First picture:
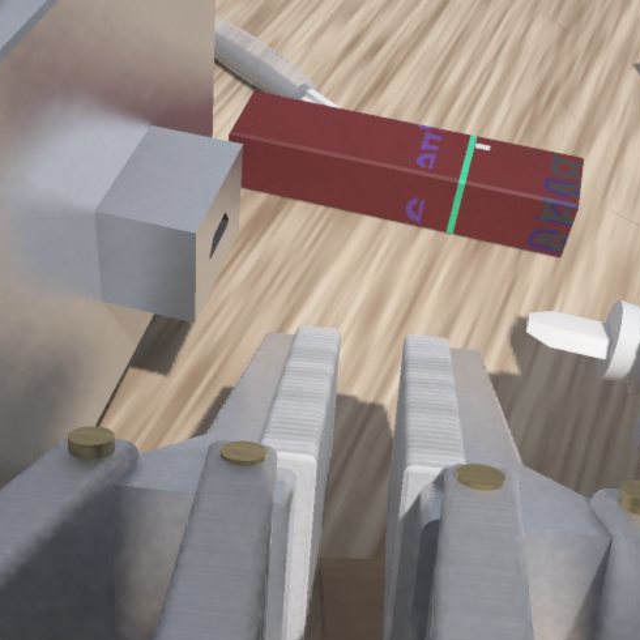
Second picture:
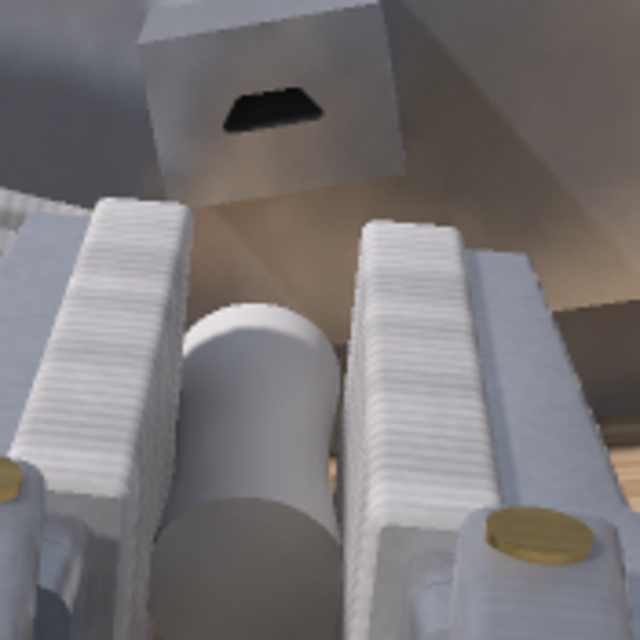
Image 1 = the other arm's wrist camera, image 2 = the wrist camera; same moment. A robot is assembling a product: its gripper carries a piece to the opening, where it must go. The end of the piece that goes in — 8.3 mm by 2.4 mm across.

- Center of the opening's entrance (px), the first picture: (219, 232)
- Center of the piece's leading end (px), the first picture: (527, 321)
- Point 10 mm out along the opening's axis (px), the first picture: (285, 247)
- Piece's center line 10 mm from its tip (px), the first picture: (598, 337)
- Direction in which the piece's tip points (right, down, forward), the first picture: [-0.97, -0.23, 0.11]
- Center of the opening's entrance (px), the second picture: (271, 109)
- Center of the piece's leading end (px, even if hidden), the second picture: (257, 318)
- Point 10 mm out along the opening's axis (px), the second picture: (267, 139)
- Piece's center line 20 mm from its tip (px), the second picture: (252, 432)
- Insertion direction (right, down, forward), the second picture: [0.13, -0.36, 0.92]
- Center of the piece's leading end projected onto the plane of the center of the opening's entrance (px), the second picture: (275, 146)
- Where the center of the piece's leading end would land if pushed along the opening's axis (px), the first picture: (218, 252)

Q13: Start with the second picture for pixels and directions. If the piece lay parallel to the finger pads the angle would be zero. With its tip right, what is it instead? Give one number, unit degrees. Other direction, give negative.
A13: -1

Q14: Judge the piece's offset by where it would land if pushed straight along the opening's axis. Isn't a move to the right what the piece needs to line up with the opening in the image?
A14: No

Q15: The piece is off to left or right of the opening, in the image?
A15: Right

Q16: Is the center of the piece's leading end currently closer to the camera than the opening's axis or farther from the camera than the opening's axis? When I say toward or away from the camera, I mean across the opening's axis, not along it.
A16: Farther

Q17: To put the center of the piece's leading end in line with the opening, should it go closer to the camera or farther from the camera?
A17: Closer

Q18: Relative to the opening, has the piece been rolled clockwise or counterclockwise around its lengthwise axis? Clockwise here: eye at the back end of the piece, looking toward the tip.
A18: Clockwise

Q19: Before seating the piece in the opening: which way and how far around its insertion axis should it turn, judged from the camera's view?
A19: counterclockwise 14°

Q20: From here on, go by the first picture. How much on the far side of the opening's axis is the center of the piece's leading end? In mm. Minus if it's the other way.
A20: 2.1

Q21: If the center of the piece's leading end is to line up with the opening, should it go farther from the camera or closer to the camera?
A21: Closer
